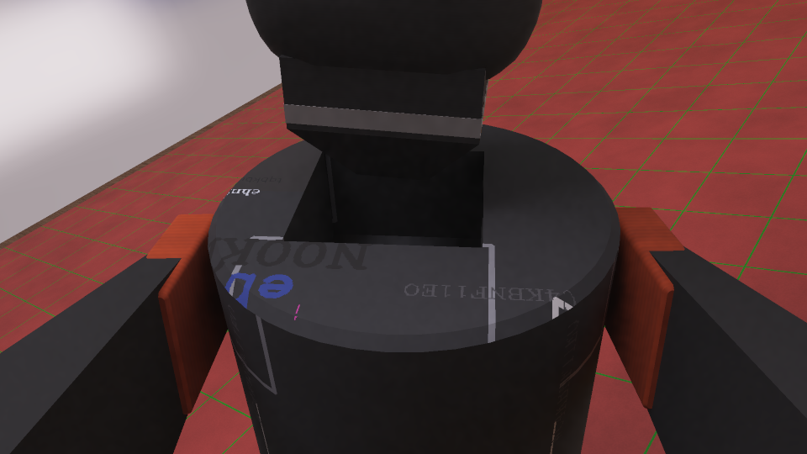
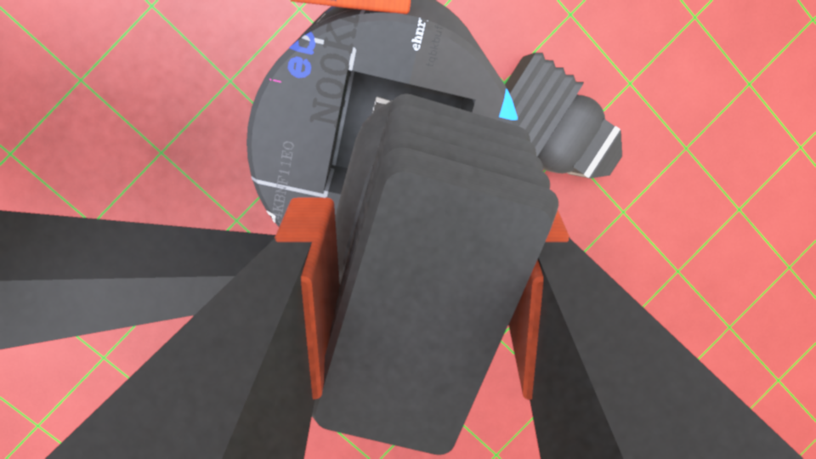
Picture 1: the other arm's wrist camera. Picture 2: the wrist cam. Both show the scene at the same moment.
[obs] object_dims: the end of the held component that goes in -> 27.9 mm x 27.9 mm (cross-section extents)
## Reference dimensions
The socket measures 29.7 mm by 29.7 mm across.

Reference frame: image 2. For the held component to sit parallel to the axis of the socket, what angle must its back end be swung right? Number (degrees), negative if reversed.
+2
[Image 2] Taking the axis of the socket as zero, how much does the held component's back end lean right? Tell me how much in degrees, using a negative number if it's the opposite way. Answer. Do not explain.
-2
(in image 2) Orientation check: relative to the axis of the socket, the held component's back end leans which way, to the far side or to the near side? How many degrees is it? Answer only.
far side, 2°
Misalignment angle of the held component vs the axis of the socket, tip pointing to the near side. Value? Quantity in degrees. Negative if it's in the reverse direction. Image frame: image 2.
+2
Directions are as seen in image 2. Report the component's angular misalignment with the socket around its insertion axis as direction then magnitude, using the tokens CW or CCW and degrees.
CW 3
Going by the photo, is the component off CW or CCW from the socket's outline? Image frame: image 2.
It's off 3° CW.
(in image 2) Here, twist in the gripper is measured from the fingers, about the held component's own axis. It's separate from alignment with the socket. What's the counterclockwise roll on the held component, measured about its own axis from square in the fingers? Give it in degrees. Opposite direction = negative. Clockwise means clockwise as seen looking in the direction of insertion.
-17
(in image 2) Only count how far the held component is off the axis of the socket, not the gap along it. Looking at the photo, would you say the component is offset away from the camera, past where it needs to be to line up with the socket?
Yes
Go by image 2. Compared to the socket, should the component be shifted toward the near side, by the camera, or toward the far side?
Toward the near side, 1.8 mm.
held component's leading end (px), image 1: [397, 160]
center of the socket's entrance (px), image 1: [392, 191]
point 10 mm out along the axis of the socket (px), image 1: [389, 136]
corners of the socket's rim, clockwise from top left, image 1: [323, 148], [484, 151], [482, 247], [281, 241]
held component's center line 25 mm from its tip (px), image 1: [397, 11]
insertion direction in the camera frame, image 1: [0.04, 0.82, 0.56]
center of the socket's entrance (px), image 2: [397, 146]
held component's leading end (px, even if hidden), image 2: [422, 156]
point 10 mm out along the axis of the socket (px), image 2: [397, 160]
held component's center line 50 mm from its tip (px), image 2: [422, 264]
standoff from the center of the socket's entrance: 2.7 mm
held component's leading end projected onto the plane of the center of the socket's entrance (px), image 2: [422, 153]
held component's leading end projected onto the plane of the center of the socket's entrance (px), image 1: [398, 173]
